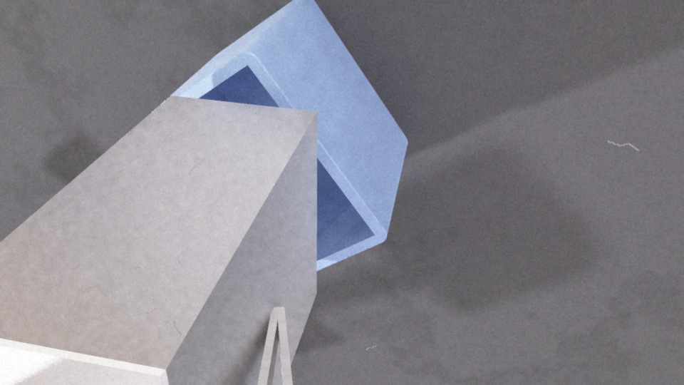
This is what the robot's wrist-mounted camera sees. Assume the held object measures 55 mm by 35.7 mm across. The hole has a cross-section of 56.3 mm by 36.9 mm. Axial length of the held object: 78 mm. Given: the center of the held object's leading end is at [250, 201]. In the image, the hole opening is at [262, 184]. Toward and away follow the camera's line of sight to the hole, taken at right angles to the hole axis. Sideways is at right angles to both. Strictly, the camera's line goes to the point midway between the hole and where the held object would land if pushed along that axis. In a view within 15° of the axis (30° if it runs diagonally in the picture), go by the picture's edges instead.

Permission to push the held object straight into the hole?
No. Roll the held object 36° counterclockwise, as seen from its tail end. Then guide it straight in.
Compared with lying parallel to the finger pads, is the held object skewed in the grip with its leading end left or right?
Right
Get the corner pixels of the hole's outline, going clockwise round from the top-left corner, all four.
[146, 133], [247, 64], [375, 235], [273, 280]
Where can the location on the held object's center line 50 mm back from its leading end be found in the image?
[162, 342]
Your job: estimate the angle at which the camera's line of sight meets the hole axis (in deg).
37°
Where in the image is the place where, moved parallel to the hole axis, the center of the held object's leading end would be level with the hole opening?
[260, 184]
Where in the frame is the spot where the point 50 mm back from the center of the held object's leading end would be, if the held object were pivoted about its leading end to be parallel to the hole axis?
[164, 344]
